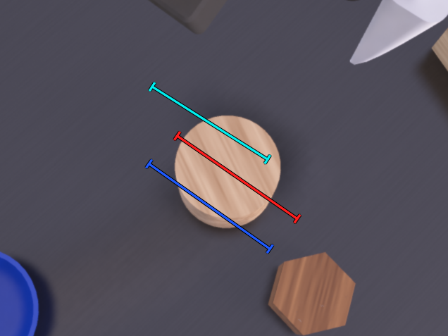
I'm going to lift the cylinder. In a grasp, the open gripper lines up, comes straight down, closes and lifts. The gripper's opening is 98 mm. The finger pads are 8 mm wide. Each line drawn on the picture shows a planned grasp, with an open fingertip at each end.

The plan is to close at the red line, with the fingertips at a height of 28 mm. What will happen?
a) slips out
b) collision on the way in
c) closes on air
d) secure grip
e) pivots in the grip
d
